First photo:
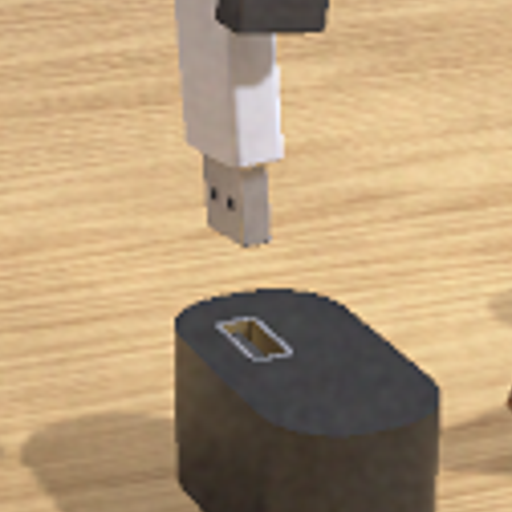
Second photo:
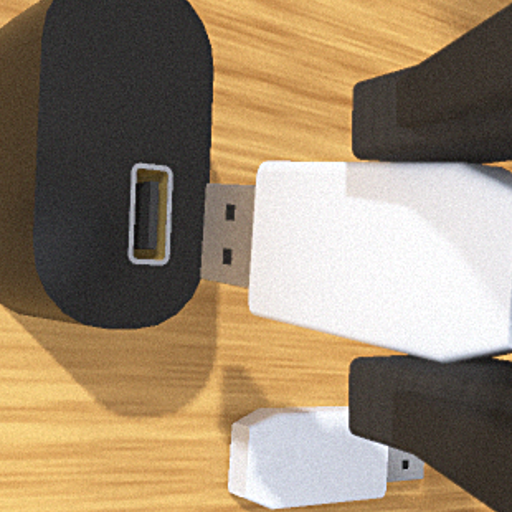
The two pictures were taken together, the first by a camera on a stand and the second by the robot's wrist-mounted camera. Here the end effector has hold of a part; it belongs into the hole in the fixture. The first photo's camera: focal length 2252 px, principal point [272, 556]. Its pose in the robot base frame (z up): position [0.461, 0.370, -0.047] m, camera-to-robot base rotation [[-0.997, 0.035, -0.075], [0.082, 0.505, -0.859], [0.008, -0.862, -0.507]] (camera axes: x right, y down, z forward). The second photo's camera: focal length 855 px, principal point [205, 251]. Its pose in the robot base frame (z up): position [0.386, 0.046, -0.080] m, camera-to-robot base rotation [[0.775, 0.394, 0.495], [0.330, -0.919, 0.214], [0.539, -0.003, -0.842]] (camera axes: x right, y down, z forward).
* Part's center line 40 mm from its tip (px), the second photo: [477, 264]
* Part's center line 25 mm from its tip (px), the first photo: [227, 60]
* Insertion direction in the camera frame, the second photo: [-0.54, 0.00, 0.84]
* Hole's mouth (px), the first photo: [254, 338]
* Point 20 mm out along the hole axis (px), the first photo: [254, 208]
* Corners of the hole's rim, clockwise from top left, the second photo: [136, 167], [168, 171], [164, 260], [132, 258]
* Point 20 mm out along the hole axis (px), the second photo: [231, 208]
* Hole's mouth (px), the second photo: [150, 214]
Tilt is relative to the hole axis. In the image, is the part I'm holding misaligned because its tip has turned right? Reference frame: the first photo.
Yes
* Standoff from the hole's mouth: 15.3 mm
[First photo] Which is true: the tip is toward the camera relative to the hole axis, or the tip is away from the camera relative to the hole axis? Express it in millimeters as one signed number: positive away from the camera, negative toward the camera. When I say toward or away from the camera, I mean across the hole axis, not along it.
1.9
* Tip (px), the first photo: [239, 234]
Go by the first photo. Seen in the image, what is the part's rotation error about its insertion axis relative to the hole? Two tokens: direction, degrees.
anticlockwise 2
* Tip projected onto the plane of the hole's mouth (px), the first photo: [239, 333]
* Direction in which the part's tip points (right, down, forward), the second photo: [-0.56, -0.09, 0.82]
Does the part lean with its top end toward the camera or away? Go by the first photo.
away
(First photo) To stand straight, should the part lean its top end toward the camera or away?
toward
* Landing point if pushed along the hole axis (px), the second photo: [157, 233]
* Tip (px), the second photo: [216, 231]
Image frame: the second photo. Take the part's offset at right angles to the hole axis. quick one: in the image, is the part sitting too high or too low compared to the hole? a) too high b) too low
b
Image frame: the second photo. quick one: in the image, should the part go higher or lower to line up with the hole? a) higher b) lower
a
